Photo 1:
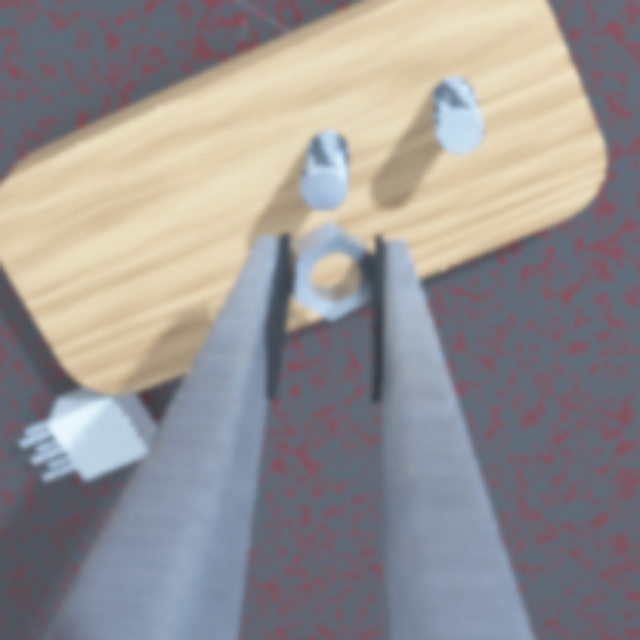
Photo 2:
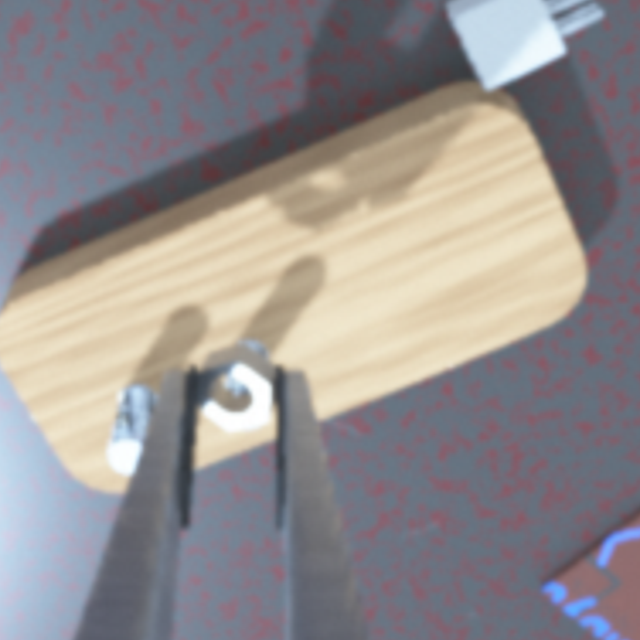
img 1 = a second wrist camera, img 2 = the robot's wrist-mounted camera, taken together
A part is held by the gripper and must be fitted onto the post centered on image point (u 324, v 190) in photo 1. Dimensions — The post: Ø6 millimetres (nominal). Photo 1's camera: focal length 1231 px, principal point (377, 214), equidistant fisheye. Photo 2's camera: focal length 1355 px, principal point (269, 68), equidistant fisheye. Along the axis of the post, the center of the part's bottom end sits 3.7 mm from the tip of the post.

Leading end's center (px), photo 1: (325, 262)
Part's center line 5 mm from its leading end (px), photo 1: (335, 277)
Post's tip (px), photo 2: (247, 411)
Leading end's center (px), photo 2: (243, 375)
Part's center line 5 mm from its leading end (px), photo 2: (232, 395)
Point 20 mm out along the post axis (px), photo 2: (244, 496)
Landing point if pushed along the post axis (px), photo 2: (243, 361)
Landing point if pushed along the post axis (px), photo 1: (326, 250)
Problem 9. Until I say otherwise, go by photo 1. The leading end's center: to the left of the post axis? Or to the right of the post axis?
Right
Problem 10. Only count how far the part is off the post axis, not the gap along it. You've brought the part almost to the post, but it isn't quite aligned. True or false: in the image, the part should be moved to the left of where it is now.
True
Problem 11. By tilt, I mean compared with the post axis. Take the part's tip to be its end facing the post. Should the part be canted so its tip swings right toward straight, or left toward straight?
Right
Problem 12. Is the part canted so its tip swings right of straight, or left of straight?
Left
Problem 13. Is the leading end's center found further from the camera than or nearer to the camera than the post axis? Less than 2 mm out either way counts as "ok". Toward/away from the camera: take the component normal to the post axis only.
Further
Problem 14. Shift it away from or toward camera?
Toward
